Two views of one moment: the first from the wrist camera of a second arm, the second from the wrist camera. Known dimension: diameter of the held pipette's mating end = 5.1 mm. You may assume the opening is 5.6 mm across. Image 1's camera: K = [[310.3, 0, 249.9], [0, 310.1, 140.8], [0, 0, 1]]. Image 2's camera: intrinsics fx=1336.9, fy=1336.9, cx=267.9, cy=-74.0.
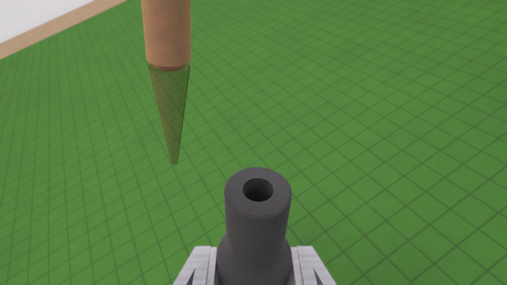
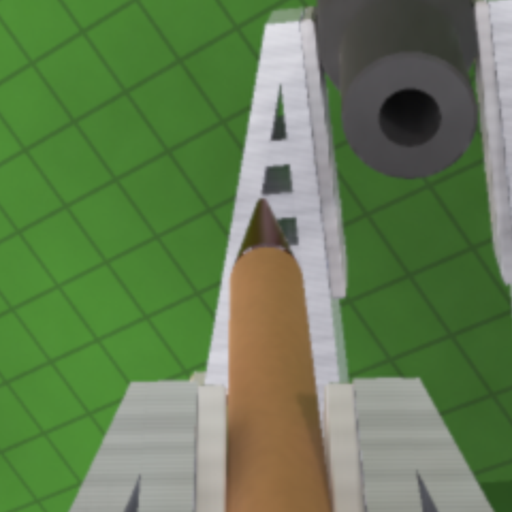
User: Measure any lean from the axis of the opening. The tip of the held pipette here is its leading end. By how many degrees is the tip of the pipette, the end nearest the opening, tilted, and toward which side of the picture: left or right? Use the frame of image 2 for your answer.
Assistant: 4° to the left

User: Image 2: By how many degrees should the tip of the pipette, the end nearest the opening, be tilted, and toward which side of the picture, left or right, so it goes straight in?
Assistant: 4° to the right

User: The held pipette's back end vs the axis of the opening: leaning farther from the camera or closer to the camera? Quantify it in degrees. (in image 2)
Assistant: 6° closer

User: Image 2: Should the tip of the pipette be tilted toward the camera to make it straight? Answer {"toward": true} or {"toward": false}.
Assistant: {"toward": true}

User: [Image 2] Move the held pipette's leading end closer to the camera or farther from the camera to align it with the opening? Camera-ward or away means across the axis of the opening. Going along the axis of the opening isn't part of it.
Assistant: closer

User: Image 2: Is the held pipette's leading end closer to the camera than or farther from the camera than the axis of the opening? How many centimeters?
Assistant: 0.38 cm farther
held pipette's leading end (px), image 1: [174, 162]
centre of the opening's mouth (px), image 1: [258, 189]
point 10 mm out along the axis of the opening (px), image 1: [260, 148]
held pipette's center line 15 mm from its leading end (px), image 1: [169, 70]
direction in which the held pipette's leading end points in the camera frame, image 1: [-0.10, 0.82, 0.56]
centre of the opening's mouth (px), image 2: [409, 117]
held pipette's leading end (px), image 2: [262, 204]
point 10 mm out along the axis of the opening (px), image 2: [417, 164]
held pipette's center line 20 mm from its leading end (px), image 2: [267, 302]
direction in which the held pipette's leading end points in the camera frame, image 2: [-0.02, -0.14, 0.99]
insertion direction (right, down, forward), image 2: [0.04, -0.25, 0.97]
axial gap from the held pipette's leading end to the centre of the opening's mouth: 0.91 cm
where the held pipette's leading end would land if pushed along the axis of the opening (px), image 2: [266, 159]
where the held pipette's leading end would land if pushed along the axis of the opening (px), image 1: [181, 200]

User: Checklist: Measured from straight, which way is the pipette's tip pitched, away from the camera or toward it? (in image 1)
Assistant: The tip is pitched 5° toward the camera.
